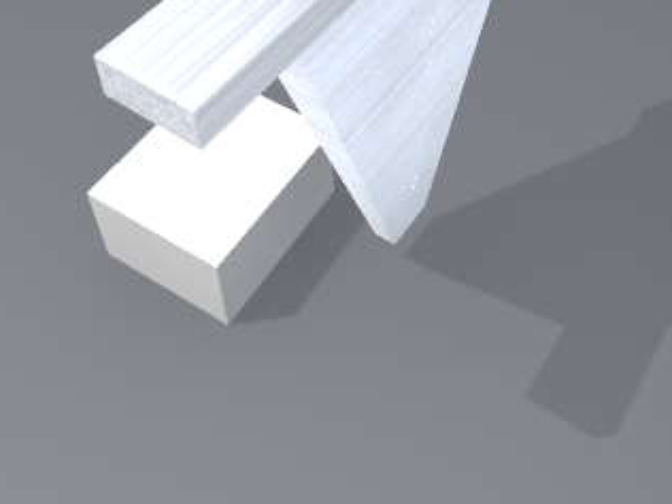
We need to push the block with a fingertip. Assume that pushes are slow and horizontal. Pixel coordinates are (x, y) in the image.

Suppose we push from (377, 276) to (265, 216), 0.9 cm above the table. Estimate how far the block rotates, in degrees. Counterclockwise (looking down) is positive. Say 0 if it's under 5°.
0
